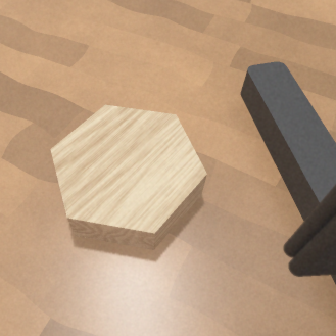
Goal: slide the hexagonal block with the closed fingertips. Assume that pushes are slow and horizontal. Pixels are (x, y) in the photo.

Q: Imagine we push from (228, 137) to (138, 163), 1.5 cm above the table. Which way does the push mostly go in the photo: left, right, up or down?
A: left

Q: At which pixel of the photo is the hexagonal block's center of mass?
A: (127, 172)

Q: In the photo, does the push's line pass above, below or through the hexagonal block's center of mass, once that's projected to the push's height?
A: Through it

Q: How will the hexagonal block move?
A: It slides along with almost no turn.
